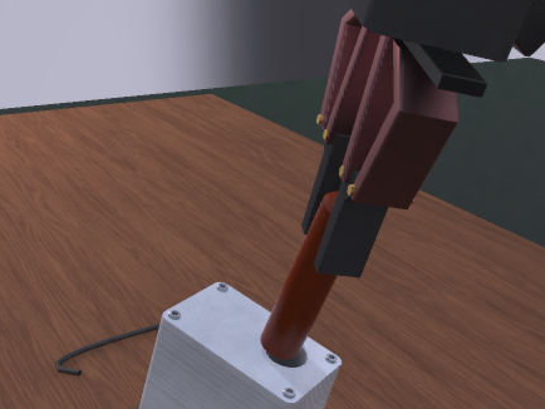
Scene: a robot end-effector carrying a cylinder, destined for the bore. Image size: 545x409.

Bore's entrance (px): (286, 352)
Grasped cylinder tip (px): (279, 345)
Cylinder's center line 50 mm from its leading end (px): (313, 274)
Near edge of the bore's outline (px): (282, 365)
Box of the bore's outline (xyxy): [266, 337, 307, 366]
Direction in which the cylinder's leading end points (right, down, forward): [-0.38, 0.76, 0.54]
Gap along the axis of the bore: 2.8 mm
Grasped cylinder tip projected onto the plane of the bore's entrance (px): (277, 349)
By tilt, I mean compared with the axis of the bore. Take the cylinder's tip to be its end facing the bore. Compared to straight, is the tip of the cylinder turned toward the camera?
No
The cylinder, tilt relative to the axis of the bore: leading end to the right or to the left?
Left
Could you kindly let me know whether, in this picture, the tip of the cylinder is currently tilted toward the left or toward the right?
The tip is tilted toward the left.
